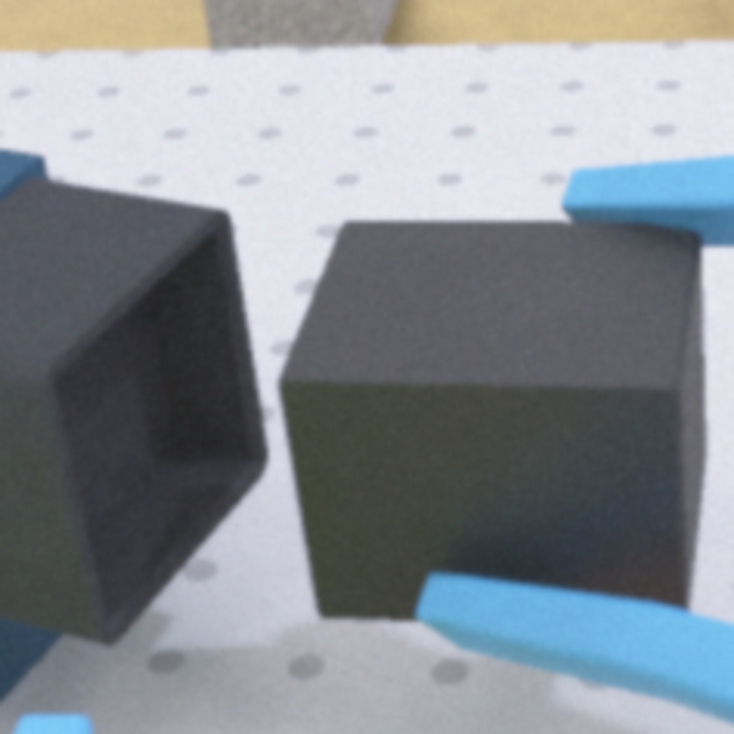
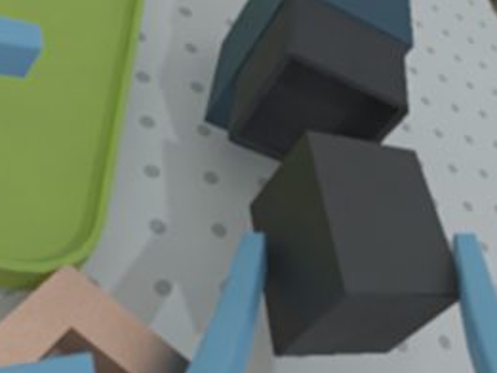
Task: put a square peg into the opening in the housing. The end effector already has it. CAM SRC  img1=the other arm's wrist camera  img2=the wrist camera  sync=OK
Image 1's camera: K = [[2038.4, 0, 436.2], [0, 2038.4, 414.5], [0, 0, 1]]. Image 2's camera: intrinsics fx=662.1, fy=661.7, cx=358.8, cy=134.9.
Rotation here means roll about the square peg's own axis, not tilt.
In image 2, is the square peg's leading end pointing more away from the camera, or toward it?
away
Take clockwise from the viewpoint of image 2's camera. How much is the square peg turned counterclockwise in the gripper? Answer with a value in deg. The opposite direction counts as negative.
-32
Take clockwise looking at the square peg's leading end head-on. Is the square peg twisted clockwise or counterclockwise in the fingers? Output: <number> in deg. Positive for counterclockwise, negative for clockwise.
32
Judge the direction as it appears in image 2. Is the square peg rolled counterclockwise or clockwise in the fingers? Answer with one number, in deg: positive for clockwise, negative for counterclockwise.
32
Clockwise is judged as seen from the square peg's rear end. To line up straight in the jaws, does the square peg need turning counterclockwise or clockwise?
counterclockwise
